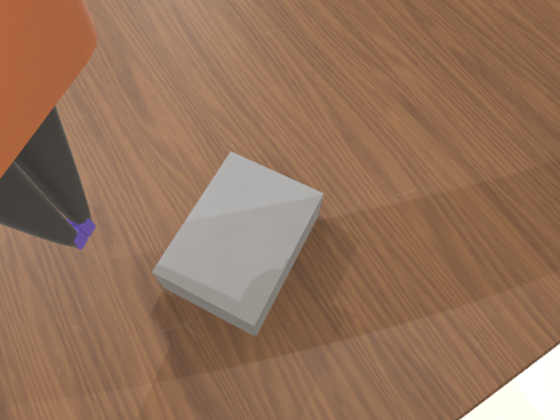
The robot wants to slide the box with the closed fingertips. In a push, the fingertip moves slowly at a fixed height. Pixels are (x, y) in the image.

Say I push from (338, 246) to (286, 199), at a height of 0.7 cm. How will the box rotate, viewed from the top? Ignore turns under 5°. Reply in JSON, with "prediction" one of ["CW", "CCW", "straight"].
{"prediction": "CCW"}
